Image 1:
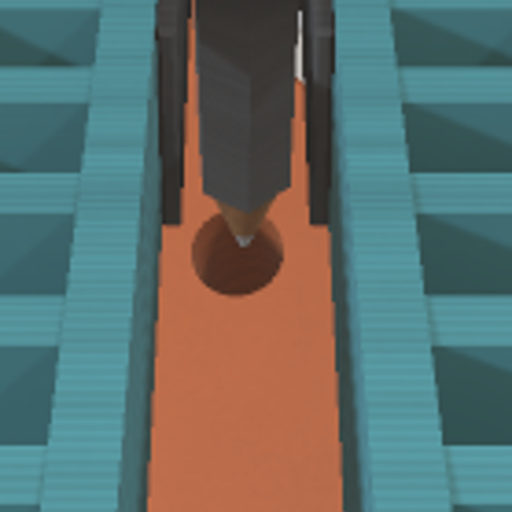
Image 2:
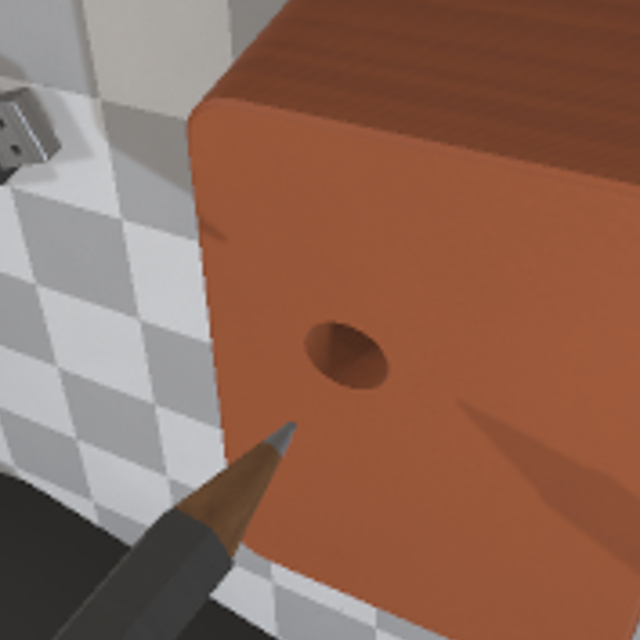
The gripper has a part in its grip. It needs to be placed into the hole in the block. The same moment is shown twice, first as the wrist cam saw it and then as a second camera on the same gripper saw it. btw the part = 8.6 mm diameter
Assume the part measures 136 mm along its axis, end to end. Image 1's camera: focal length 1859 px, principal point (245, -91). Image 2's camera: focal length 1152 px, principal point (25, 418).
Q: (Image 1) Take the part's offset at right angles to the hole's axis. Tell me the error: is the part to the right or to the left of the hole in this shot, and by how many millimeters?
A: To the right, 0.8 millimeters
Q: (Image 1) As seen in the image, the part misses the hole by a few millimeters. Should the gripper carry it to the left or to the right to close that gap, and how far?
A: To the left, 0.8 mm
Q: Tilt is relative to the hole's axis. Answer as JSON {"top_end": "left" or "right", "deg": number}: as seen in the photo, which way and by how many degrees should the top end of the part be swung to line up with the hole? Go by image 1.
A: {"top_end": "left", "deg": 5}
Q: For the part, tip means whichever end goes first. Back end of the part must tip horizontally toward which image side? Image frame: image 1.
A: Left
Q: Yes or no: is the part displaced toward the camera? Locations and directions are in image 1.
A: Yes
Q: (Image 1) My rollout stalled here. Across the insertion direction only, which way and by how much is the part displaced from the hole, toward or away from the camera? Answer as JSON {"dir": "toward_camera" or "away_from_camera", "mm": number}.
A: {"dir": "toward_camera", "mm": 4.7}
